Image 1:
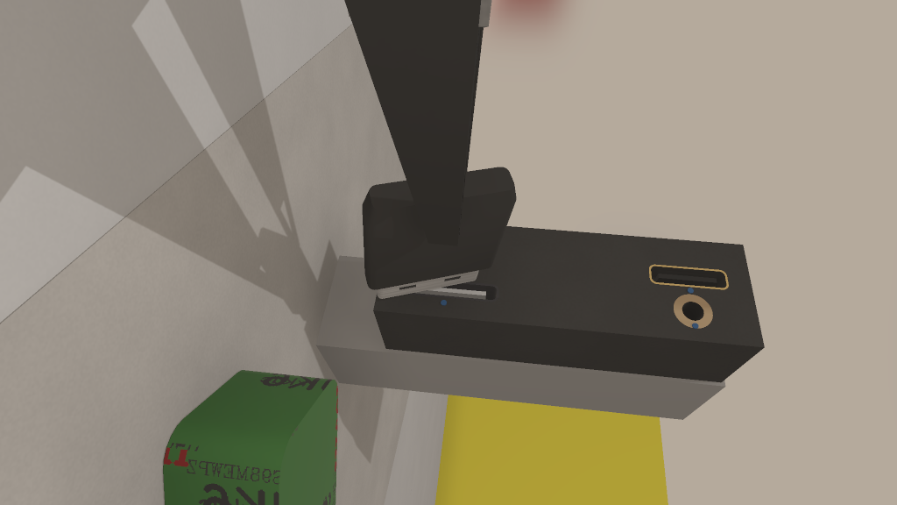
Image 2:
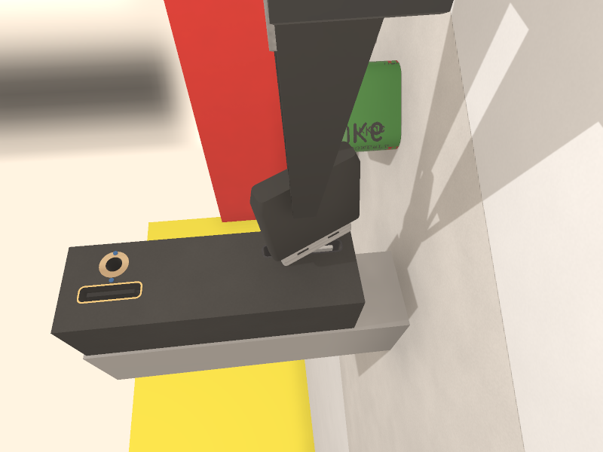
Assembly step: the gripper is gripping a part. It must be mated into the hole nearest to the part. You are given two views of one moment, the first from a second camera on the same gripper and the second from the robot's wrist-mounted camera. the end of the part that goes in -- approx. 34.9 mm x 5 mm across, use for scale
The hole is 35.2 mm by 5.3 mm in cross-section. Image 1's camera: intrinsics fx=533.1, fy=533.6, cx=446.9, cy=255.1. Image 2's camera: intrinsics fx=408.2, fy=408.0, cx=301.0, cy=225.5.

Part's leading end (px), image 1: (427, 283)
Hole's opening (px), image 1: (445, 288)
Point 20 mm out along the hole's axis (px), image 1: (443, 258)
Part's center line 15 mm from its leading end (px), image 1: (431, 261)
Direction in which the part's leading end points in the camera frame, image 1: [-0.11, 0.51, 0.85]
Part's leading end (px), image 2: (316, 244)
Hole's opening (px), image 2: (302, 248)
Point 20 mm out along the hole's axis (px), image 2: (303, 224)
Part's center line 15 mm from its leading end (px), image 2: (313, 227)
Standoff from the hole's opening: 2.5 mm
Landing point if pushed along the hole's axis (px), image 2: (316, 247)
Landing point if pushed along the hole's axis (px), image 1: (427, 287)
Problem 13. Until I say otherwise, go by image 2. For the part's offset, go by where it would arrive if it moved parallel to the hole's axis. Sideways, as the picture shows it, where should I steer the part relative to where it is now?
Further left
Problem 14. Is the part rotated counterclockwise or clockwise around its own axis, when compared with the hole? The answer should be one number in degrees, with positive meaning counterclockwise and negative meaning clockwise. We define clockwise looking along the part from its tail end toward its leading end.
22
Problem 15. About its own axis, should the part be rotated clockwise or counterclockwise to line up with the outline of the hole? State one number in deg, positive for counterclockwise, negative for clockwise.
-22
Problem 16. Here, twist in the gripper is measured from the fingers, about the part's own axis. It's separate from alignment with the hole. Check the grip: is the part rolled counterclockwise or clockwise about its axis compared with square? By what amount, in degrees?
22 degrees counterclockwise
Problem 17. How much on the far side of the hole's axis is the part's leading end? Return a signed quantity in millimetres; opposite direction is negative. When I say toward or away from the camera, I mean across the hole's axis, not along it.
1.2
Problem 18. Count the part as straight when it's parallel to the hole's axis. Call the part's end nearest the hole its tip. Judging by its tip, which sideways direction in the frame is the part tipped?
Right
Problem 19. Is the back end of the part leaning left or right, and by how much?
Left, 8°
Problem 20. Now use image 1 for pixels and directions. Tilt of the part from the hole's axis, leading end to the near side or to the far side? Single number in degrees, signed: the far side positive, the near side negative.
2
